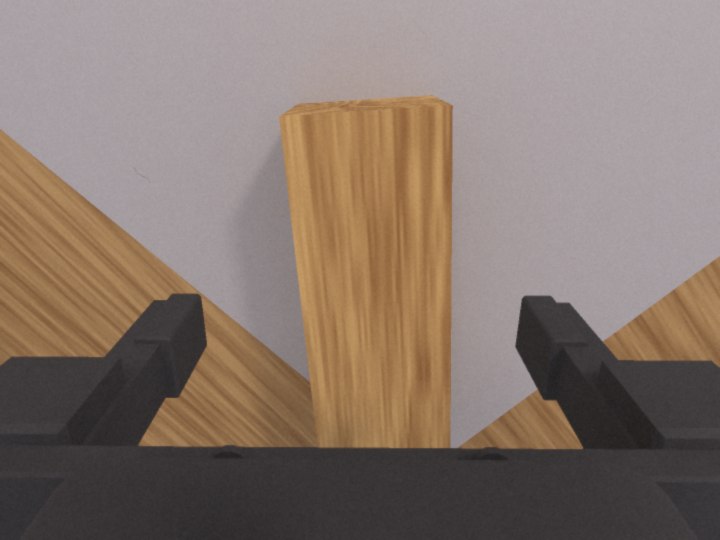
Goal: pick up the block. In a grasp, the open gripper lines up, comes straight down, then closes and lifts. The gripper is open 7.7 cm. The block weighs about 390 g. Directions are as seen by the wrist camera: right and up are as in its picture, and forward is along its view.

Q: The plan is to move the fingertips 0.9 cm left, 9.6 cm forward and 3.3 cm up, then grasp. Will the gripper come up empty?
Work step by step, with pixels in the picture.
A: Open fingertips: (251, 223) and (428, 224)
Their height above the table: 3.6 cm
Way in: a finger hits the block at (436, 257).
Answer: Yes.
